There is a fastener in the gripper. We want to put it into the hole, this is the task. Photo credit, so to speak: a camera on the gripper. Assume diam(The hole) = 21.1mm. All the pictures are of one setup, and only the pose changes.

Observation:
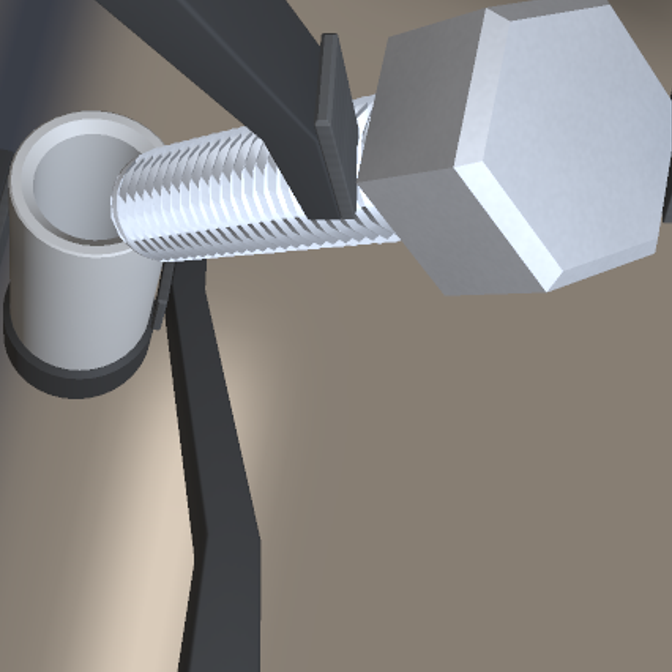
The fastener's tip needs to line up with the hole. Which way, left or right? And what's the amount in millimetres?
Left, 11.7 mm
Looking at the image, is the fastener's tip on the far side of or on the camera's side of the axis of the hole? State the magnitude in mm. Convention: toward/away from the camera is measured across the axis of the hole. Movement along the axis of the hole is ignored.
Camera's side, 5.0 mm
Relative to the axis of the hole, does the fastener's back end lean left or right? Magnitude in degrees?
Right, 23°
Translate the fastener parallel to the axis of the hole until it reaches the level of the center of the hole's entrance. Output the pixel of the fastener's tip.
[159, 216]

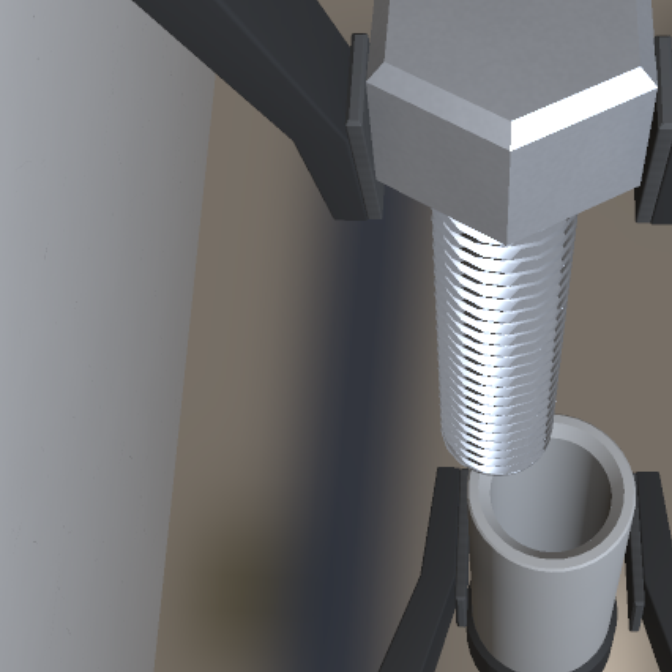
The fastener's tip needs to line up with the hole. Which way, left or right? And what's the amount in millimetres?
Right, 9.8 mm
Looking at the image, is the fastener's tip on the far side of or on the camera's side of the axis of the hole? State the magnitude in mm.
Far side, 10.1 mm
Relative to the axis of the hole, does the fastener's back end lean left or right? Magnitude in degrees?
Right, 1°
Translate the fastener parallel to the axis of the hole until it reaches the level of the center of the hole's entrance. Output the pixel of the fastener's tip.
[496, 432]
